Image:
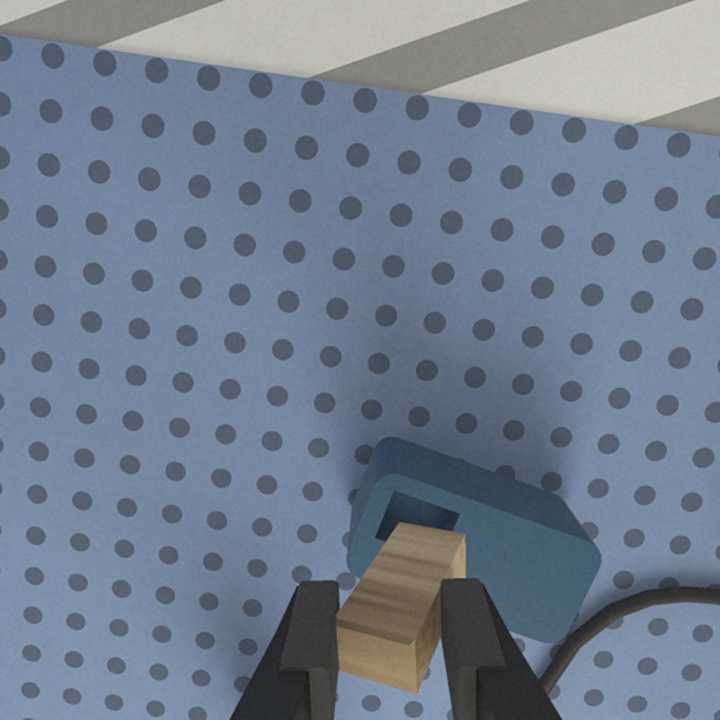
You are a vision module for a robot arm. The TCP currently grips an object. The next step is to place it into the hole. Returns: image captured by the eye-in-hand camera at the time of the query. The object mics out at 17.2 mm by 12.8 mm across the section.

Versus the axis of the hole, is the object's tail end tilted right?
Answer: no
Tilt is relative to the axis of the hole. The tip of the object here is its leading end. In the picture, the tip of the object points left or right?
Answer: right
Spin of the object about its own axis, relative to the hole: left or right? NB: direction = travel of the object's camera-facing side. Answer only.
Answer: left
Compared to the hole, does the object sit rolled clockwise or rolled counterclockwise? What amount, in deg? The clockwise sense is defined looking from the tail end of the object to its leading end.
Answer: 22° counterclockwise
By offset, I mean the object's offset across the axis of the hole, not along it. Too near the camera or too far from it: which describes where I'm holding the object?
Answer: Too near the camera.
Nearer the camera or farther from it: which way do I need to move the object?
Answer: Farther from it.
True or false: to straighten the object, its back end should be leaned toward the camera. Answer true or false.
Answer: true
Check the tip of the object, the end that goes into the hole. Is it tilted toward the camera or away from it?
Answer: Toward the camera
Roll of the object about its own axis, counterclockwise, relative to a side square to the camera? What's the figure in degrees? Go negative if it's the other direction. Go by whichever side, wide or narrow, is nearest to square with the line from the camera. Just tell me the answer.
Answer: 25
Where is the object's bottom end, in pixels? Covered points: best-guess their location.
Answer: (433, 548)
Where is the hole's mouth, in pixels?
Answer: (417, 525)
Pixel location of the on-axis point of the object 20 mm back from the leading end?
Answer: (407, 596)
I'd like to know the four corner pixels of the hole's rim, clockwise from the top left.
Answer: (393, 490), (460, 513), (440, 560), (374, 537)
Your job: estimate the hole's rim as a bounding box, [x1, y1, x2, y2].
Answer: [374, 490, 460, 560]
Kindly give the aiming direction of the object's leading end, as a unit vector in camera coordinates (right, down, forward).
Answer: [0.40, -0.27, 0.88]
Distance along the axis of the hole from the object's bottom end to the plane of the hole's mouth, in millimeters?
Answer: 16.7 mm
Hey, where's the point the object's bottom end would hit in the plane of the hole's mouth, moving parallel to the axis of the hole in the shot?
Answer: (427, 518)
